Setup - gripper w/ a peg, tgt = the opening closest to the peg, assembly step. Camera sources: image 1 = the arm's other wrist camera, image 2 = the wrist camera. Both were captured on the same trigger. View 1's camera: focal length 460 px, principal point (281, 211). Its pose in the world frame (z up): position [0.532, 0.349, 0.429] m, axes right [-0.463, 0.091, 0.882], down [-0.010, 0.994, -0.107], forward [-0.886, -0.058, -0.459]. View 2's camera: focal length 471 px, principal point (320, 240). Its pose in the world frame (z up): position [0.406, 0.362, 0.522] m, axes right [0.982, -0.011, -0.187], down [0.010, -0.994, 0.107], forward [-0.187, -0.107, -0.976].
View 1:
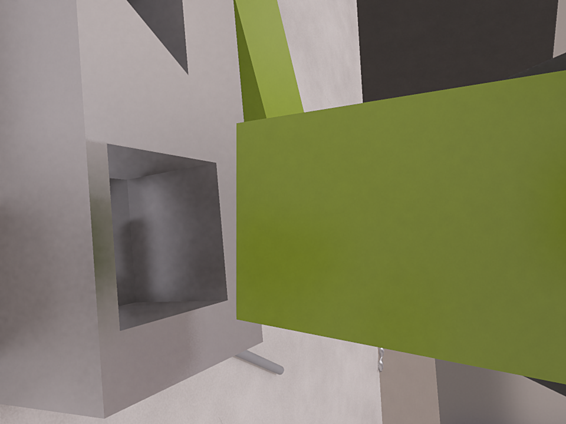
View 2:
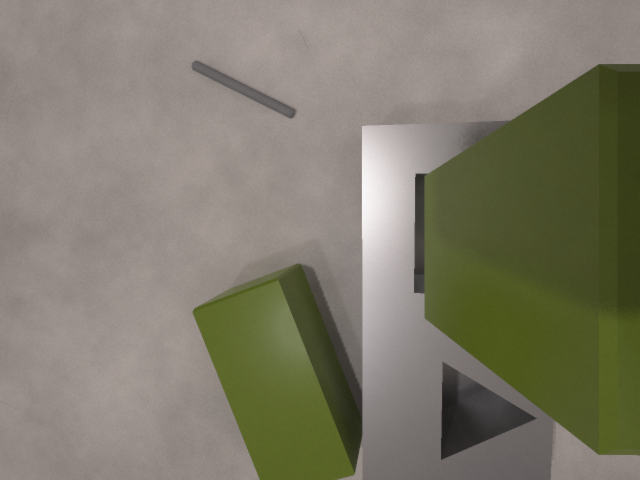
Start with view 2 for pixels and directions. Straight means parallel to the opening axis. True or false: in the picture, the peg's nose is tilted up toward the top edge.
False

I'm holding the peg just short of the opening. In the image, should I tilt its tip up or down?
Up

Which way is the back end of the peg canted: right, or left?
It's canted right.
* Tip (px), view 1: (290, 219)
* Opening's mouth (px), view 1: (176, 233)
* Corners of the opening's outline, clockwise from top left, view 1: (106, 143), (216, 162), (227, 300), (119, 331)
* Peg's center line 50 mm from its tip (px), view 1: (513, 222)
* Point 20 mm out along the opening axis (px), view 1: (235, 226)
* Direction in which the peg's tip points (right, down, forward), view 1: [-0.79, 0.00, 0.61]
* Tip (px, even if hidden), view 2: (494, 247)
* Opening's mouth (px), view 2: (477, 234)
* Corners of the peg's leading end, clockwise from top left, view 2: (427, 180), (561, 180), (561, 313), (427, 313)
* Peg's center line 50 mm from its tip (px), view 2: (592, 251)
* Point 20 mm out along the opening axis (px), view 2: (485, 240)
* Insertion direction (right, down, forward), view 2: [0.19, -0.11, 0.98]
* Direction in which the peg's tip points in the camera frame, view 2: [0.01, 0.00, 1.00]
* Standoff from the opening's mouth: 36.3 mm
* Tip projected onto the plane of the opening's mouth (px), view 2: (477, 235)
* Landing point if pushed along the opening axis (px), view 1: (176, 232)

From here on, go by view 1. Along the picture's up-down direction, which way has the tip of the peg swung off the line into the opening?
Upward

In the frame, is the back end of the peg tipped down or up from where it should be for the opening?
down
